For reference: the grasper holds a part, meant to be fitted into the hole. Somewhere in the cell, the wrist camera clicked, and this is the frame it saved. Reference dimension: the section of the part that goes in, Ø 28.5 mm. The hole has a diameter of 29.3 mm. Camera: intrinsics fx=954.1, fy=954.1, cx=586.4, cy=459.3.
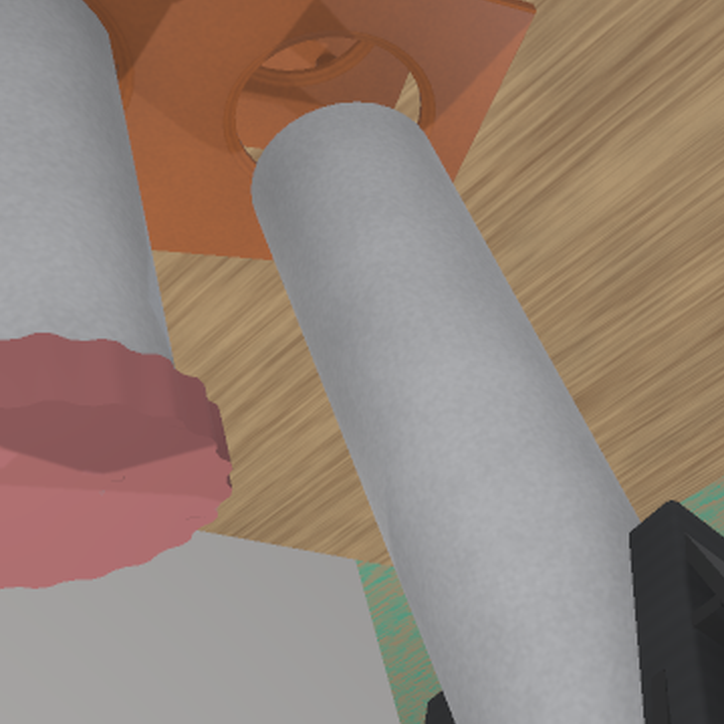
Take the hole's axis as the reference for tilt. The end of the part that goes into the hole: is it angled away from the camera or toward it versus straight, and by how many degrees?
Away from the camera, 3°

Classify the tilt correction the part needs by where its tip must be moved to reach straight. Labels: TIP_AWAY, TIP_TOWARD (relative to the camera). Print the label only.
TIP_TOWARD

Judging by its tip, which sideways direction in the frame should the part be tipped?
Right

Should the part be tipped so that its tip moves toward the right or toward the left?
Its tip should move toward the right.

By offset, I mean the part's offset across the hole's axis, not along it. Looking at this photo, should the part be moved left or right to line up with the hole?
It should be moved right.

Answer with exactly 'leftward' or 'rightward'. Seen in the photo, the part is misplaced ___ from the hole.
leftward

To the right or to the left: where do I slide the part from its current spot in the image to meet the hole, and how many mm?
To the right, 1 mm
